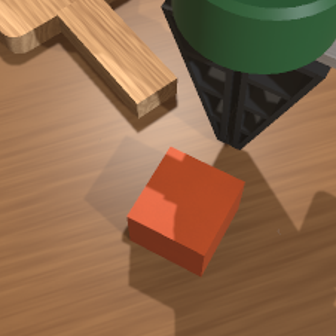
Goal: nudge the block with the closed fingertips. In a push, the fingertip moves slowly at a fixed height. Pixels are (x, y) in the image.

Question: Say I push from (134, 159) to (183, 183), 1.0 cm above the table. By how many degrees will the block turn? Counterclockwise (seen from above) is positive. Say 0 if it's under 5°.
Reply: -28
